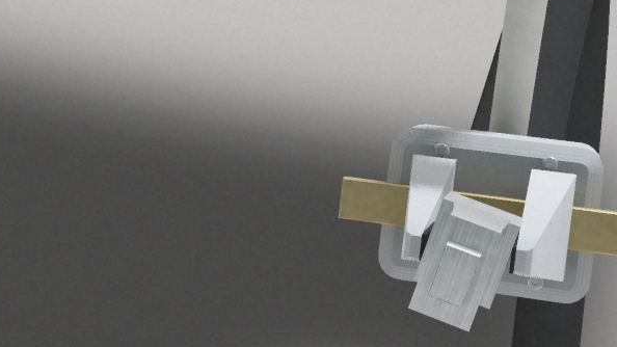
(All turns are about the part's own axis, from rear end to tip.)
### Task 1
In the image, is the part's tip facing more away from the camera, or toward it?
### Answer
toward

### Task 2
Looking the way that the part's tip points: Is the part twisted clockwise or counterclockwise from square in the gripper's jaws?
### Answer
counterclockwise

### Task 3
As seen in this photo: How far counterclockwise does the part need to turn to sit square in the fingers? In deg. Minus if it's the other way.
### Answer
+13
